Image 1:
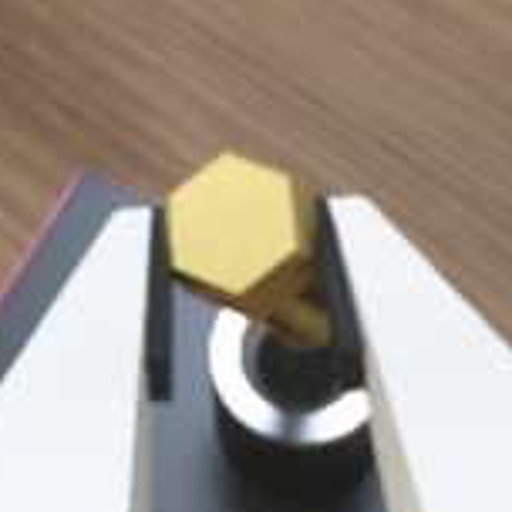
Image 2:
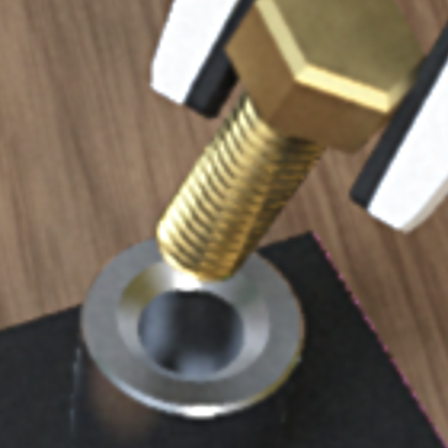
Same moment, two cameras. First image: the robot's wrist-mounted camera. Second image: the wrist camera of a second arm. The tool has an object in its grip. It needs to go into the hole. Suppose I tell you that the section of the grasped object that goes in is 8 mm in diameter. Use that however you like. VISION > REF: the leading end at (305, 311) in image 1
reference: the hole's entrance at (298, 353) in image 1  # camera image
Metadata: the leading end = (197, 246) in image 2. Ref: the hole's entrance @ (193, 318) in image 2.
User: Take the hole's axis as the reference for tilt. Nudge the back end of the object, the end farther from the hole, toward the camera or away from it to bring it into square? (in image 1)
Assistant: Away from it
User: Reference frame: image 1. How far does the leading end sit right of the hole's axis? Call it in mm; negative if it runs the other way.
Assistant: 0.7
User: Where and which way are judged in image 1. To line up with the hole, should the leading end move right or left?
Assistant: Left
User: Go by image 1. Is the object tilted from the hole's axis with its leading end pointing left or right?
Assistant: Right
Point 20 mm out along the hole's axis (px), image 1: (298, 262)
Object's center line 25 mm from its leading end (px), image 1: (241, 233)
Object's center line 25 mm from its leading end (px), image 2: (329, 55)
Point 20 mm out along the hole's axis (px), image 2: (219, 168)
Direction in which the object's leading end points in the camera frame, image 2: [-0.42, 0.57, 0.70]
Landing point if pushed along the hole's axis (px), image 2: (186, 314)
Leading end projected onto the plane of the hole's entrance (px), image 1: (305, 352)
